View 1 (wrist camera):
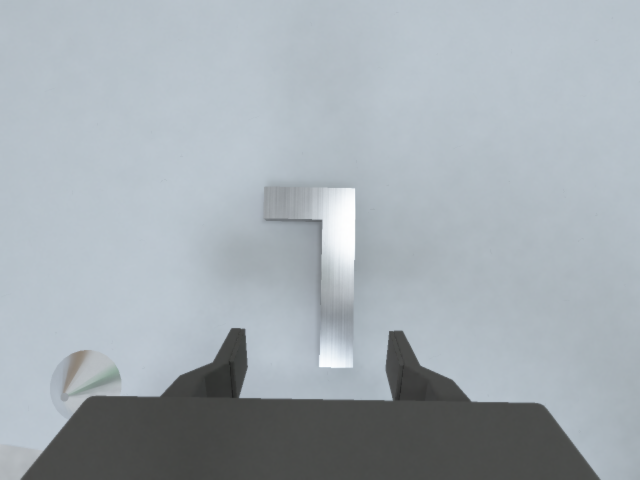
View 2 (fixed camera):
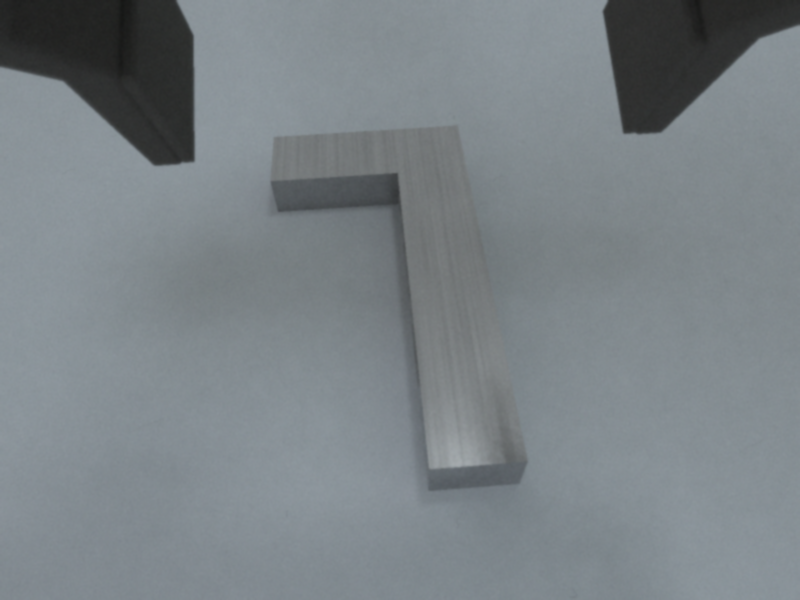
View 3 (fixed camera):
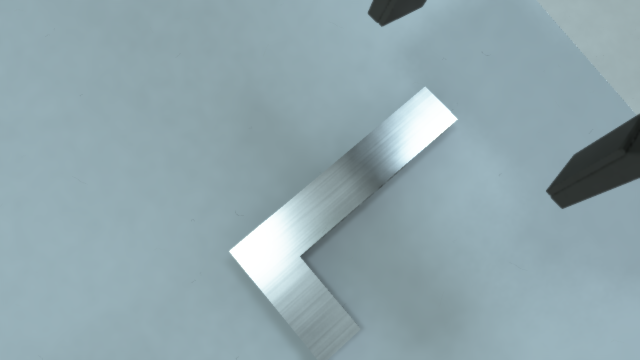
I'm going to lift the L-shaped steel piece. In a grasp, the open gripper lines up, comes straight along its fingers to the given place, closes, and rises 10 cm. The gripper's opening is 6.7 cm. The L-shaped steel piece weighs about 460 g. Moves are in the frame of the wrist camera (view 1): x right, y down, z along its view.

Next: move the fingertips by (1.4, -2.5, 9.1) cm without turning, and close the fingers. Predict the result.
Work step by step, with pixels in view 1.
Open fingertips: (291, 276) and (382, 277)
Their height above the table: 0.9 cm
Way in: clear.
The fingers overlap it by 1.1 cm from their tips.
Width at the pads: 2.3 cm
Once gripped, the pads press on it head-on.
Weight: about 460 g
Center of mass: (326, 257)
The pads can hold that.
Answer: It's held firmly, and lifts cleanly.

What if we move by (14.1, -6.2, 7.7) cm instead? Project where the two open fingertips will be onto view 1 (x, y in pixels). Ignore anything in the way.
(471, 225) and (567, 227)

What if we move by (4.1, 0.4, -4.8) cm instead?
(336, 402) and (533, 405)

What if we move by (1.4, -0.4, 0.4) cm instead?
(277, 337) and (414, 339)

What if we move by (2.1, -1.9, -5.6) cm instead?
(274, 343) and (484, 346)

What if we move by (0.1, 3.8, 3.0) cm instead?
(259, 398) and (378, 400)

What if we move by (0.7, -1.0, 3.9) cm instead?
(272, 310) and (385, 312)

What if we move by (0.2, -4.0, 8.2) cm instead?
(274, 256) and (368, 258)

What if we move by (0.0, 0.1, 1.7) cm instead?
(253, 339) and (380, 341)
